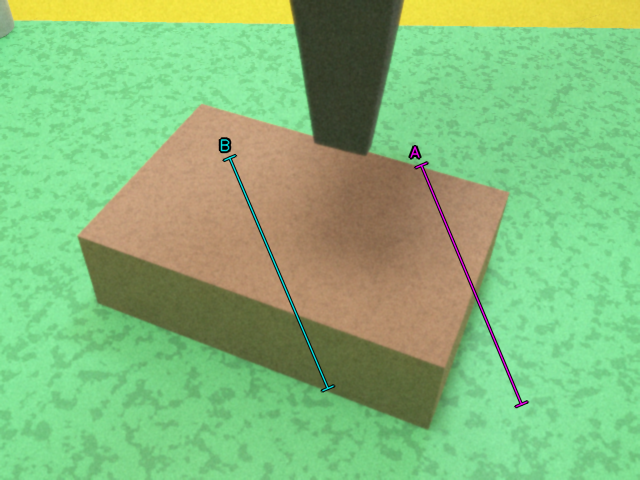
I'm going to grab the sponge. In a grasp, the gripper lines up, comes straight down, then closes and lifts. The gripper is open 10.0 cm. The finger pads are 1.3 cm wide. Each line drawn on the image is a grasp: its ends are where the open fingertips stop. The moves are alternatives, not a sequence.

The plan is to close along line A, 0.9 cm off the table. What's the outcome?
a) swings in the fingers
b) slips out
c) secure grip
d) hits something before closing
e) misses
b

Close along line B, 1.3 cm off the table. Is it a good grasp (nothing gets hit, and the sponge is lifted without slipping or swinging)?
No
